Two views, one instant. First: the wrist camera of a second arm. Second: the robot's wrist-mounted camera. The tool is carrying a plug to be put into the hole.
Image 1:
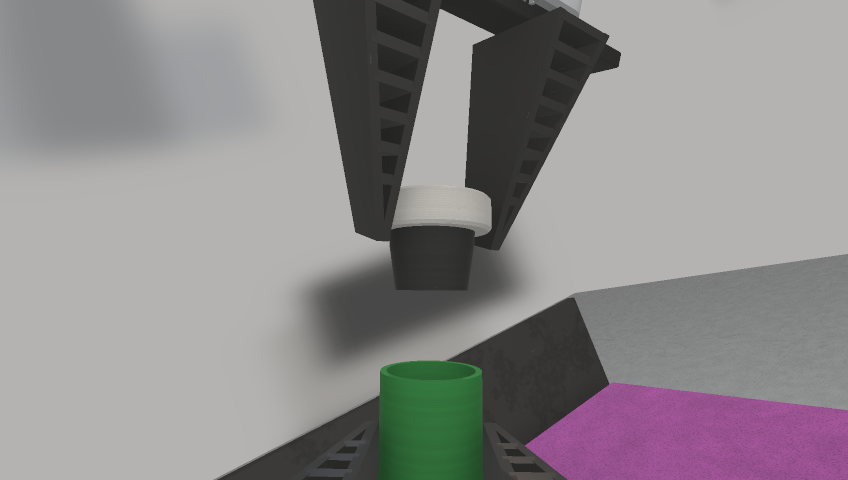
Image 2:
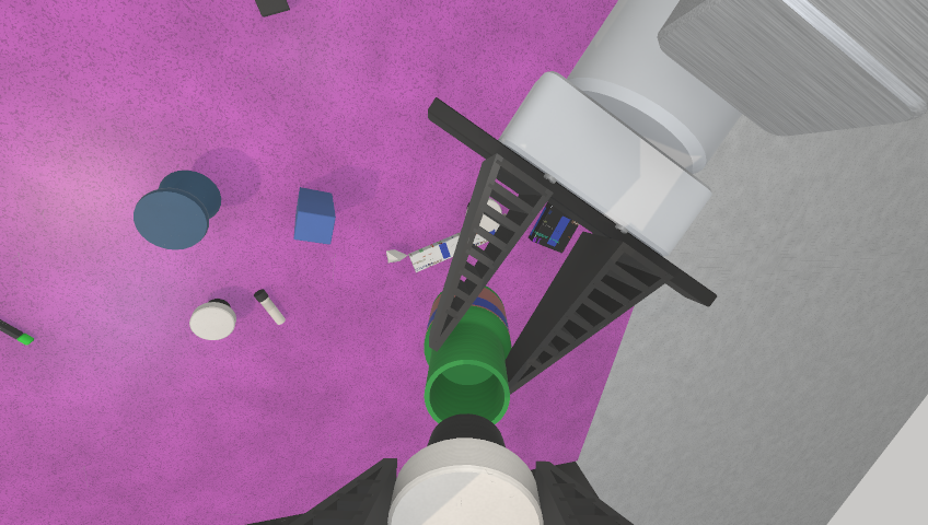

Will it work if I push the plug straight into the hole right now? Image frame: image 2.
Yes. It's lined up and straight, so guide it straight in.
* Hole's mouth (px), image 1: (431, 369)
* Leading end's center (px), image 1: (431, 290)
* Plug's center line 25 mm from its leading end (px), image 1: (431, 212)
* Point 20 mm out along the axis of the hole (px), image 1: (431, 304)
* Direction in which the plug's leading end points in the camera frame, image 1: [-0.01, 0.99, -0.13]
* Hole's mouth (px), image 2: (466, 397)
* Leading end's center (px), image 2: (466, 445)
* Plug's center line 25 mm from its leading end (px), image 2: (465, 515)
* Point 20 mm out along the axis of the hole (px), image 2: (466, 435)
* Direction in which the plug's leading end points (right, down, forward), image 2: [0.01, -0.30, 0.95]
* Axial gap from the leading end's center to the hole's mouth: 24.3 mm
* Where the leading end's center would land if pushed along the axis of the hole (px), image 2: (466, 397)
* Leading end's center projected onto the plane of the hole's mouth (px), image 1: (431, 369)
